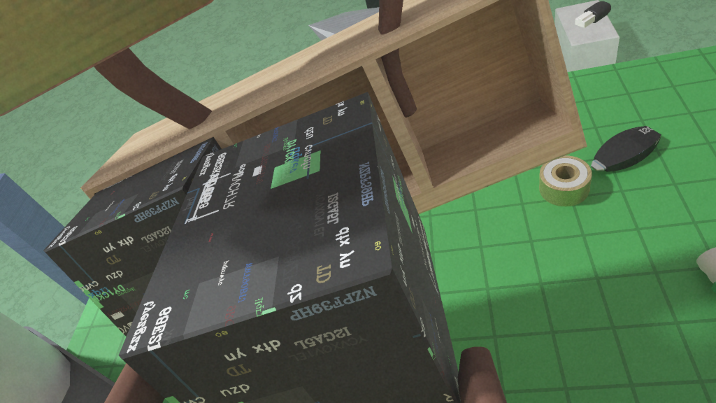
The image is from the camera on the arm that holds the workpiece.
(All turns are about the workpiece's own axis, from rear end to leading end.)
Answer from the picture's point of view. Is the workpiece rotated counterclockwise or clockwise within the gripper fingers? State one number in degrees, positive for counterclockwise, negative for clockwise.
23
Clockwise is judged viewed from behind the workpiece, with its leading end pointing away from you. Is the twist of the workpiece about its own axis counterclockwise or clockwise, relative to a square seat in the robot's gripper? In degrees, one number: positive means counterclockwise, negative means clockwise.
23
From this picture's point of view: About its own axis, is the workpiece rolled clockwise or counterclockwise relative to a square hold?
Counterclockwise
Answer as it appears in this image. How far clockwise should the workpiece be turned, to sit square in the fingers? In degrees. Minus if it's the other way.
23
